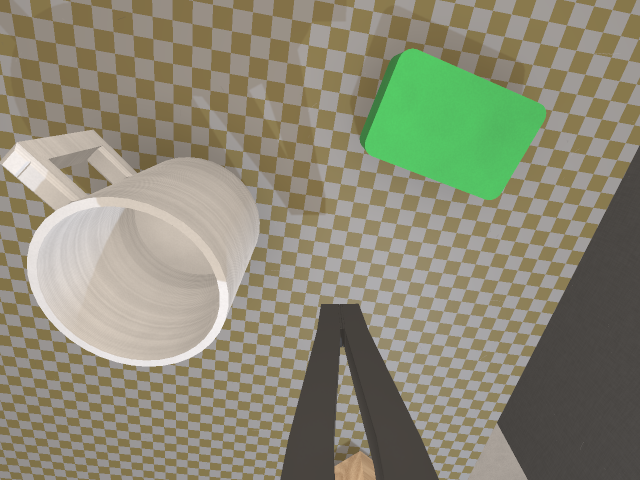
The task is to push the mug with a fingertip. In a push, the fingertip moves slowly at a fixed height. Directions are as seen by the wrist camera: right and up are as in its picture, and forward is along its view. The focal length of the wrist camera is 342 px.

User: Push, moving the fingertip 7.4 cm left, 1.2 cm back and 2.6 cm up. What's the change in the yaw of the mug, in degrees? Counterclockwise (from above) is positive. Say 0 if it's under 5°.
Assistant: 0

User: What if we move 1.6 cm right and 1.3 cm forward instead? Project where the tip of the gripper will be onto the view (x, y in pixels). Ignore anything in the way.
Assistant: (368, 307)

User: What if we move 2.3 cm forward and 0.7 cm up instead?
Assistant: (337, 292)

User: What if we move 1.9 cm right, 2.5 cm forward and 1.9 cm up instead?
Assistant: (370, 271)

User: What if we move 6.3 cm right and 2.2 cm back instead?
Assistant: (485, 323)
